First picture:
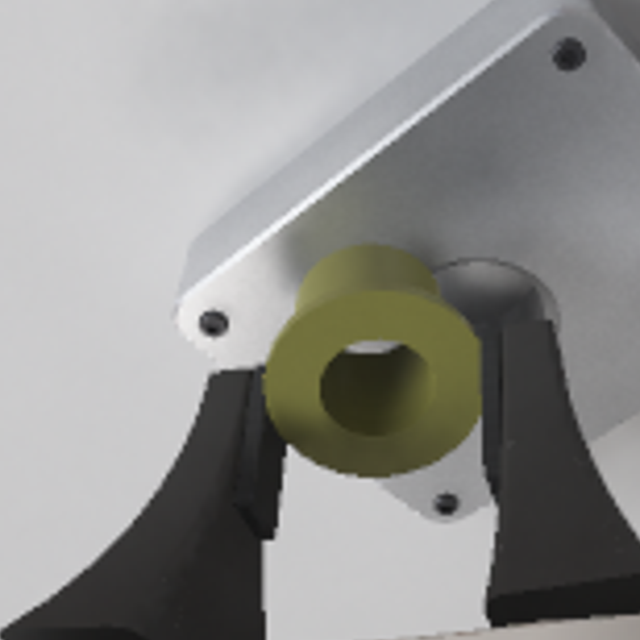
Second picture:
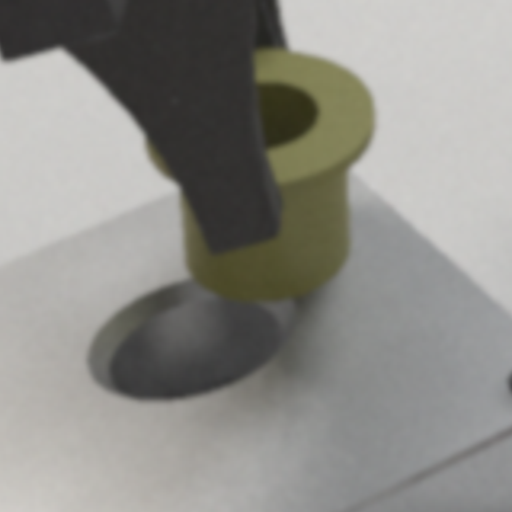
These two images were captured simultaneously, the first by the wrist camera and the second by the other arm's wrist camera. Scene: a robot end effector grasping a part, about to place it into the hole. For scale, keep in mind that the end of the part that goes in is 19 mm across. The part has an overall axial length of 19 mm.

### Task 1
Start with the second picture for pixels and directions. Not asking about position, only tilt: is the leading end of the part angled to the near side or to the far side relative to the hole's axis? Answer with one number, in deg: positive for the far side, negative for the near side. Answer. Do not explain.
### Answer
7
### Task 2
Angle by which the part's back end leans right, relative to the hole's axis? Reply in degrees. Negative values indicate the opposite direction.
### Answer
7
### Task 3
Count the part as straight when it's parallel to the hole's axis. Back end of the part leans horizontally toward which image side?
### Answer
Right
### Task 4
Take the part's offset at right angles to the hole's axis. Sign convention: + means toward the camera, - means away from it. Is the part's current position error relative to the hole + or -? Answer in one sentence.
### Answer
The error is -.
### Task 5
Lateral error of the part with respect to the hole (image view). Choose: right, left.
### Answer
Right
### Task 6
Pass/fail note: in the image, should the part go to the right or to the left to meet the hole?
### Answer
To the left
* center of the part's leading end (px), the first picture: x=369, y=310
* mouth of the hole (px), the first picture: x=474, y=329
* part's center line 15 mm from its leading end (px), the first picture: x=375, y=371
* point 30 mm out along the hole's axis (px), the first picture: x=492, y=495
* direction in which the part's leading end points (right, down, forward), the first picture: [-0.10, -0.30, 0.95]
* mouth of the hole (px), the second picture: x=192, y=335
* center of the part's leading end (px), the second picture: x=267, y=248
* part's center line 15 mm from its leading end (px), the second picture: x=261, y=143
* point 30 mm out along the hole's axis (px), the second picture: x=136, y=104
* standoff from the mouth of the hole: 0.0018 m
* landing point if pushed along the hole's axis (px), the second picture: x=270, y=261
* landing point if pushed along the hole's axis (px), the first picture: x=369, y=301
